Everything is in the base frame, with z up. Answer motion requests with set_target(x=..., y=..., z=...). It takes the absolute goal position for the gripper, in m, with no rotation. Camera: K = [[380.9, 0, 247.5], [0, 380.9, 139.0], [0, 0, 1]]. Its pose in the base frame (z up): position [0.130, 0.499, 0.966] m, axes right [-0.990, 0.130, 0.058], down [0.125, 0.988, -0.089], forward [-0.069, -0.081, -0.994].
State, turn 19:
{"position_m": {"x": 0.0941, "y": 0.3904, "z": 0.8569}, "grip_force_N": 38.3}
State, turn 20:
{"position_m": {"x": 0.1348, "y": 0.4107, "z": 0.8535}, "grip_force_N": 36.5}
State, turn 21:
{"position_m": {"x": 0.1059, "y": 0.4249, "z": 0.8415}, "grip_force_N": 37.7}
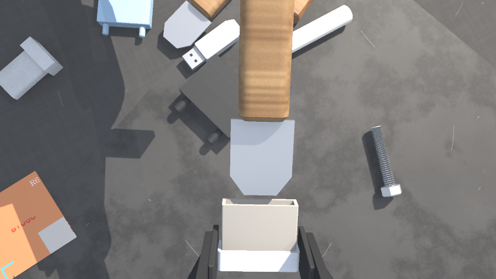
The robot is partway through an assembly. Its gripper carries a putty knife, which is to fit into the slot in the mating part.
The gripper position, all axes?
{"x": 0.1059, "y": 0.4249, "z": 0.8415}
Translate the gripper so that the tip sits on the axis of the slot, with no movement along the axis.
set_target(x=0.1059, y=0.4249, z=0.8415)
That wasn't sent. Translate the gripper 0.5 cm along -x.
set_target(x=0.1009, y=0.4249, z=0.8415)
